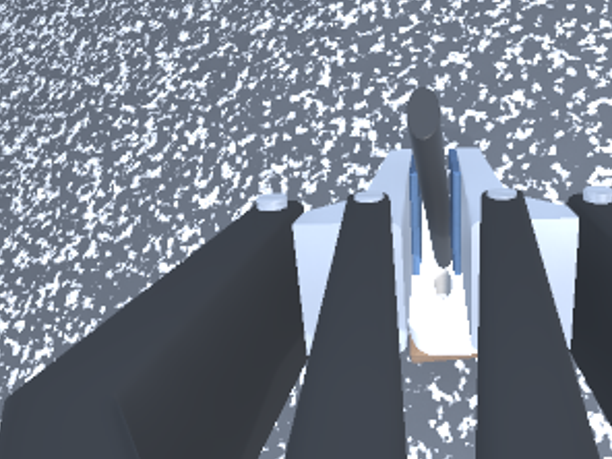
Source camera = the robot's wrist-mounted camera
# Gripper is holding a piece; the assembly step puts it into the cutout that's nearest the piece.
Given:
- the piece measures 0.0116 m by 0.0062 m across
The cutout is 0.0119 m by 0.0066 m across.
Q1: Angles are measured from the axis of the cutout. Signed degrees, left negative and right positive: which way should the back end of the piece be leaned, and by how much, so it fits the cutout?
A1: +3°
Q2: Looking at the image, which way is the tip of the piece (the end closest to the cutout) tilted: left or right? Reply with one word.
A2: right
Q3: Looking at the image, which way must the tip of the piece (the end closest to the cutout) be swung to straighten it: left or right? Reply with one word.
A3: left
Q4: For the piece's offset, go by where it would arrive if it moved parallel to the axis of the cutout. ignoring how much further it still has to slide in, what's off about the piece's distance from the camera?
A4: it's too close
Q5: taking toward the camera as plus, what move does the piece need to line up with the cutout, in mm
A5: -3.5 mm
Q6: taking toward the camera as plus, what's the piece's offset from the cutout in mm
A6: +3.5 mm
